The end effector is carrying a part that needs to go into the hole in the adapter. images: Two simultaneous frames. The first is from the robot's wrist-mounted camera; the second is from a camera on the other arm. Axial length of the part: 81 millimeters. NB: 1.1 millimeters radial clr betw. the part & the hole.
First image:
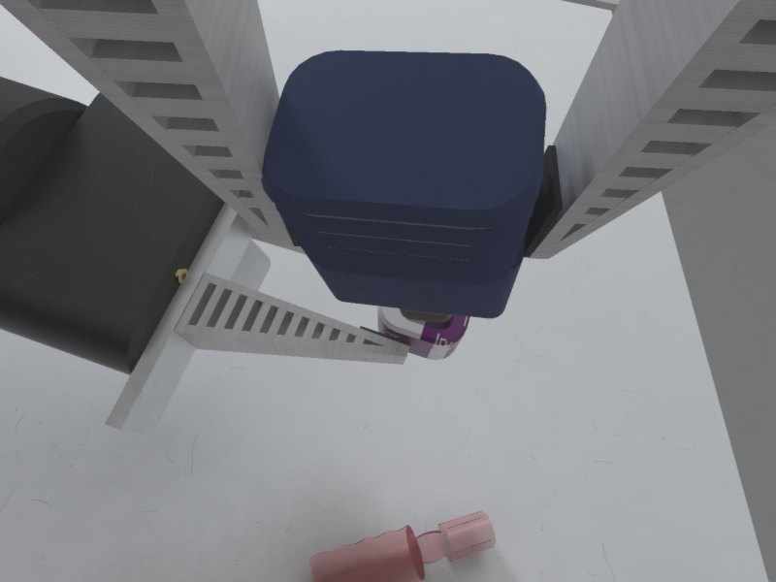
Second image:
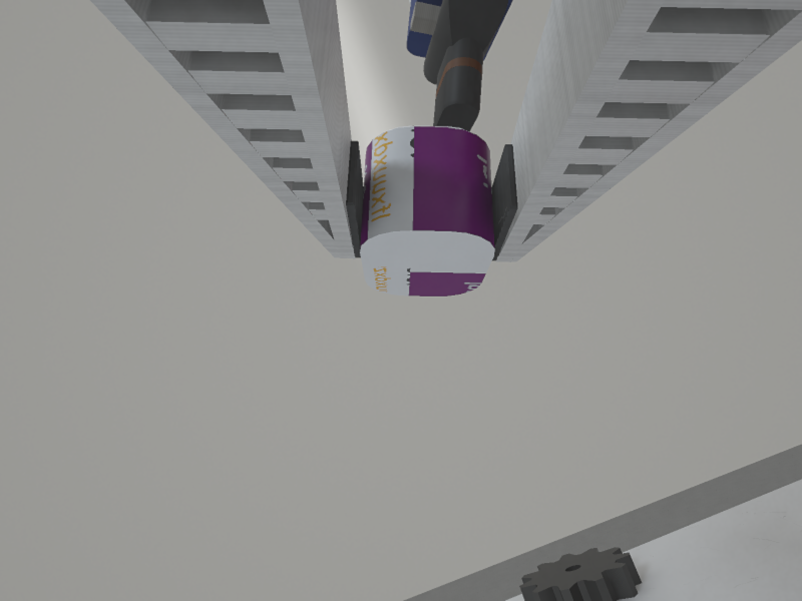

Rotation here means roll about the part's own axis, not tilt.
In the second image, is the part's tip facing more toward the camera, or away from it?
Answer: toward
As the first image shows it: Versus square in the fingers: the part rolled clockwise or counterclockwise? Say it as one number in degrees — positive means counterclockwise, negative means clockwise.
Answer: -6
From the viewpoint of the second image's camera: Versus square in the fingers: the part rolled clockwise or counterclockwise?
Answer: counterclockwise
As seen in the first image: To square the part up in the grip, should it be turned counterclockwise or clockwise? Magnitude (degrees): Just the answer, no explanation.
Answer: counterclockwise, 6 degrees
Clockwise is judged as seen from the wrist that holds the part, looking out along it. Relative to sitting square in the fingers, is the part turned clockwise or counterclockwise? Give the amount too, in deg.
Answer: clockwise, 6 degrees
